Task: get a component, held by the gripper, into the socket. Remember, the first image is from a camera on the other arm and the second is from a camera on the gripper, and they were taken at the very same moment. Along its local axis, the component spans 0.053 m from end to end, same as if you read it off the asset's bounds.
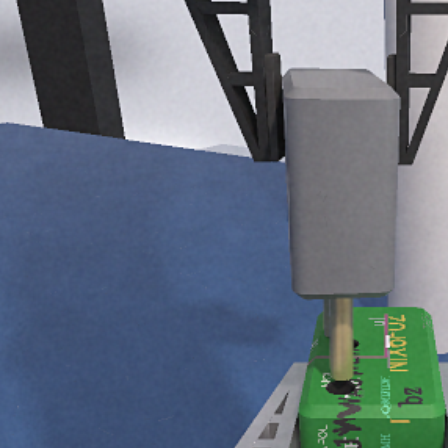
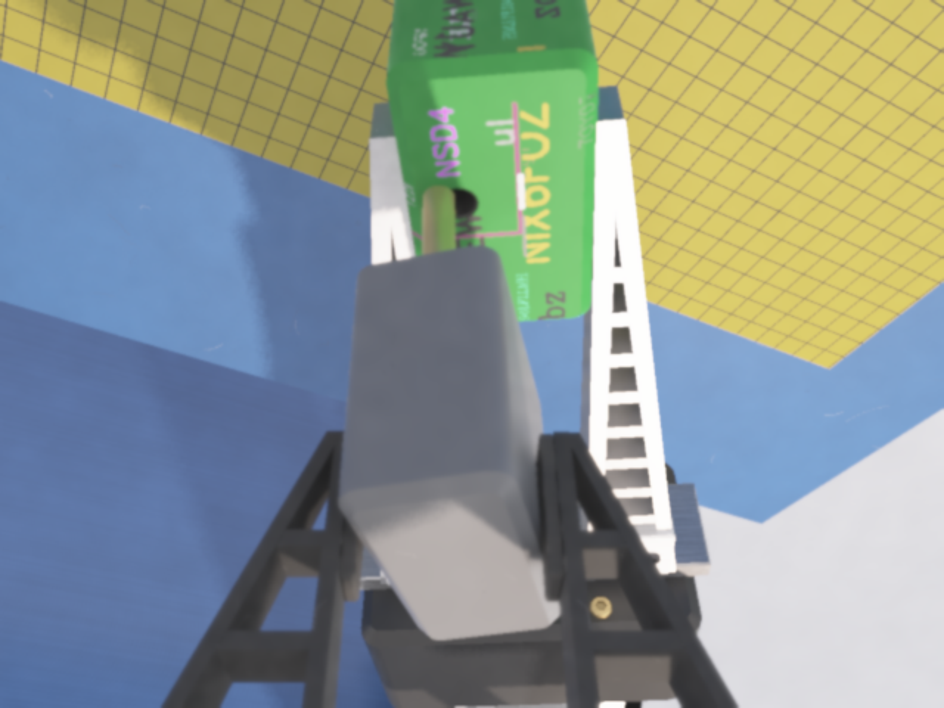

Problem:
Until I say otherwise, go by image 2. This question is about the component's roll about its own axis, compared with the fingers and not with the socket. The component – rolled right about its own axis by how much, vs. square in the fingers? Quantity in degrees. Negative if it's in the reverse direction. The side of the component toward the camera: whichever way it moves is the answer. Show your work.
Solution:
Across its tip, its midline runs from [440, 247] to [468, 242]
Square in the fingers, that would run from [440, 244] to [468, 244]
So it's rolled about 14° left
=> -14
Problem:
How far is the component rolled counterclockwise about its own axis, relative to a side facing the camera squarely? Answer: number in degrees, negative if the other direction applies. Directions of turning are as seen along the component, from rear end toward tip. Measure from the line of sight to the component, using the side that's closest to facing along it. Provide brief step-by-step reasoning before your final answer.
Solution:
Across its tip, its midline runs from [440, 247] to [468, 242]
Square to the camera, that would run from [440, 245] to [468, 244]
So it's rolled about 12° counterclockwise
=> 12
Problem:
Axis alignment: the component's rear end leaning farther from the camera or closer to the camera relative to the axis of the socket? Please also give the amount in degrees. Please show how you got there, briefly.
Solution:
Tip at [454, 244]
50 mm back along its center line: [461, 552]
If it were straight, that would be at [451, 552]
The difference has a component of 0.3 px closer to the camera
At about 4.3 px/mm, that's 0.3 / 4.3 = 0.1 mm
Its rear end leans asin(0.1 / 50) = 0° that way
=> 0°
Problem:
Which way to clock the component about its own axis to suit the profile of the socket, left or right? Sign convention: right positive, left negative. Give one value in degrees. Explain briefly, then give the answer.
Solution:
Across its tip, its midline runs from [440, 247] to [468, 242]
Matched to the socket, that would run from [440, 245] to [468, 243]
So it's rolled about 8° left
=> 8
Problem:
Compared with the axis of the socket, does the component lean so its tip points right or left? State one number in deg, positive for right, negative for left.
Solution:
-1
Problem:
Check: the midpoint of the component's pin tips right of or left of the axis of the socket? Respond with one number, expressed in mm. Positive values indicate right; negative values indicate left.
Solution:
-1.5
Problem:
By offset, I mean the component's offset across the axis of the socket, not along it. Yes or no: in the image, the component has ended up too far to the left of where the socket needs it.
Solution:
Yes
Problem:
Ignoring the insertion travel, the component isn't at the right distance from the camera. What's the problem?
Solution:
It's too close to the camera.
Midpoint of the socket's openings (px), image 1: [343, 364]
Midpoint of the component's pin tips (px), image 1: [337, 355]
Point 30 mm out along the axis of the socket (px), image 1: [339, 217]
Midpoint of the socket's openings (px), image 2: [464, 252]
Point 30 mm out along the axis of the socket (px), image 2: [464, 413]
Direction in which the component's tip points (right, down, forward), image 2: [-0.03, -0.76, 0.65]
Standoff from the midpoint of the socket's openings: 0.8 mm
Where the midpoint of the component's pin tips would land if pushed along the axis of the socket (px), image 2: [454, 241]
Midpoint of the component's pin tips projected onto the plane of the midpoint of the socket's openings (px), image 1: [337, 358]
